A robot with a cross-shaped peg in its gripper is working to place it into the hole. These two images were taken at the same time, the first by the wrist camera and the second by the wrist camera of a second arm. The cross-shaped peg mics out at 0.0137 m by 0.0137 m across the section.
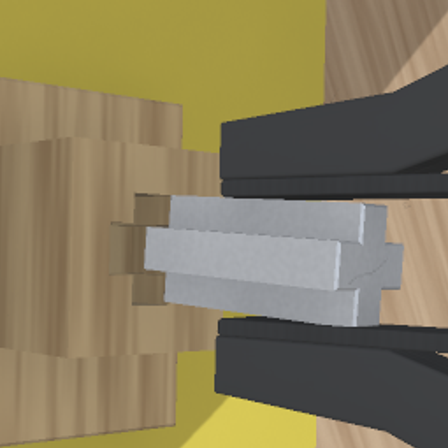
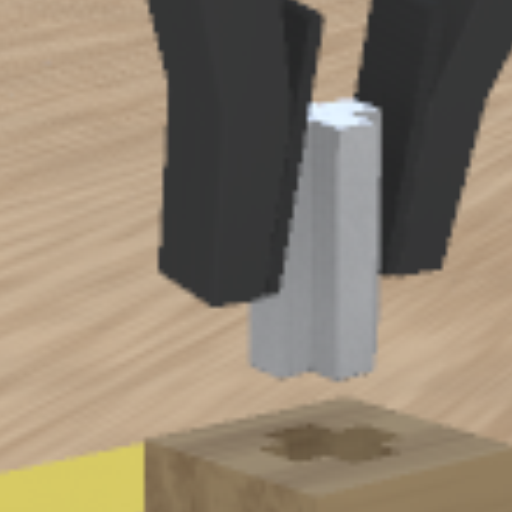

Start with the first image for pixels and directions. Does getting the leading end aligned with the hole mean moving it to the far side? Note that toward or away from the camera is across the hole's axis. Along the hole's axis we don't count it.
Yes
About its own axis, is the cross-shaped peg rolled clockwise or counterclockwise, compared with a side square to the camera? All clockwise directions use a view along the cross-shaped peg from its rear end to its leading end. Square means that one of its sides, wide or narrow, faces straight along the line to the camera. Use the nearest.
Counterclockwise
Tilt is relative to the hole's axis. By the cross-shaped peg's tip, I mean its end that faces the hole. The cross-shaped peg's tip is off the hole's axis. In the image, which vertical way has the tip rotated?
Up
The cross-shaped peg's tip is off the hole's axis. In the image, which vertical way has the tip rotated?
Up
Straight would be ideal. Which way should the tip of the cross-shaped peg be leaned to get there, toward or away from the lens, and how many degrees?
Away from the lens, 5°
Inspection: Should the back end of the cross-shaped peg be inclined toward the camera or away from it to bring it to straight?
The back end should be inclined 5° toward the camera.
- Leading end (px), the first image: (179, 248)
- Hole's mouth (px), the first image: (152, 249)
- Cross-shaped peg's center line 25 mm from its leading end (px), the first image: (348, 264)
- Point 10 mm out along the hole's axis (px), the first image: (204, 250)
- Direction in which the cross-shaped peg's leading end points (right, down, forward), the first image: [-0.67, -0.07, 0.74]
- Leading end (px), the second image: (314, 361)
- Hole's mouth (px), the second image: (332, 443)
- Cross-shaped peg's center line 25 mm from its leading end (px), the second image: (315, 138)
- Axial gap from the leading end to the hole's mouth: 8.6 mm
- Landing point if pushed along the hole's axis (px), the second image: (314, 437)
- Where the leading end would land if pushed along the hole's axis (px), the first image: (135, 248)
